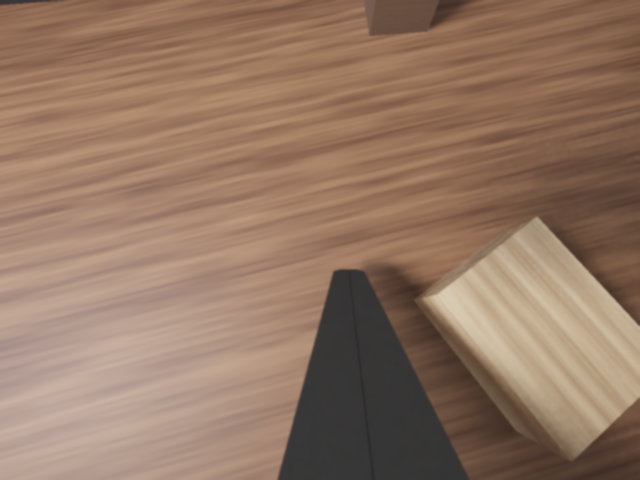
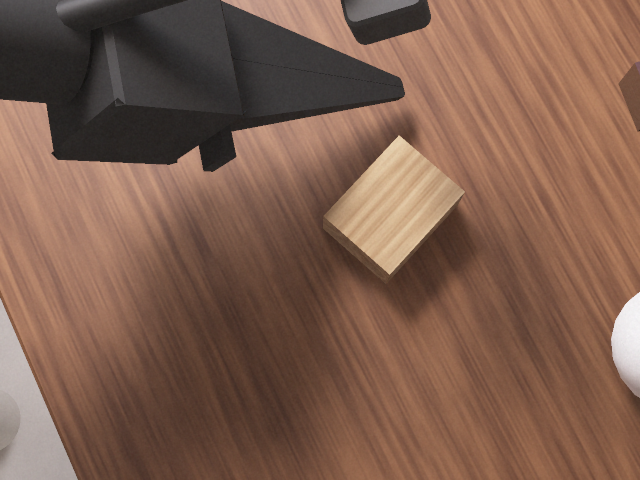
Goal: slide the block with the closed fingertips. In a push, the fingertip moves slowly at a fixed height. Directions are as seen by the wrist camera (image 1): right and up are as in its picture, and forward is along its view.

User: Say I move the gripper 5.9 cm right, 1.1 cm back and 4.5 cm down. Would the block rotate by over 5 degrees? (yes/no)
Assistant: yes

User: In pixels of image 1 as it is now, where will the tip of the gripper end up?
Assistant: (536, 418)

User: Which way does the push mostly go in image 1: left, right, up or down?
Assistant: right

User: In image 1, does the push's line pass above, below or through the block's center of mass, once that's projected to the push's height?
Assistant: Below it
